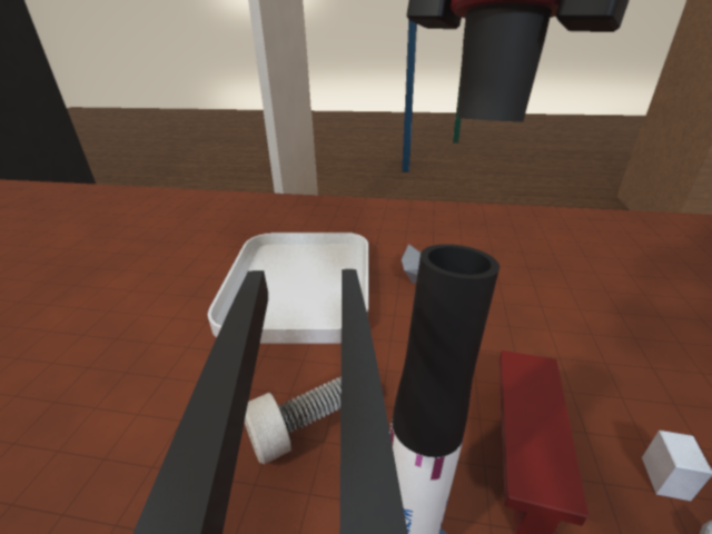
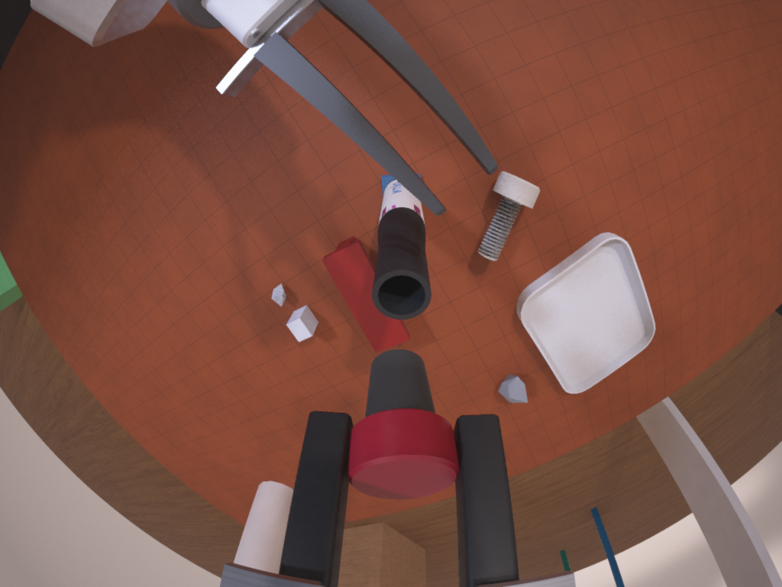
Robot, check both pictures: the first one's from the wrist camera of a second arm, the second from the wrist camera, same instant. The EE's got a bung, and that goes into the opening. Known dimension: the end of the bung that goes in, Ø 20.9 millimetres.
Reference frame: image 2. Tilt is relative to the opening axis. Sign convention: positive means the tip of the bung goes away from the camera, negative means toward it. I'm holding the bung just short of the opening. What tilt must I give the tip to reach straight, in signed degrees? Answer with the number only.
2.9

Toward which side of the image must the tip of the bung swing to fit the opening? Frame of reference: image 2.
Right

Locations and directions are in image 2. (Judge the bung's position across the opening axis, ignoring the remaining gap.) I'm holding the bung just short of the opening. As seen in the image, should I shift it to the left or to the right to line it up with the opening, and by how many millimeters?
To the right, 1.2 mm

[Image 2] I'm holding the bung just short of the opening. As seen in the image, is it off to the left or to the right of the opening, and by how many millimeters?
To the left, 1.2 mm
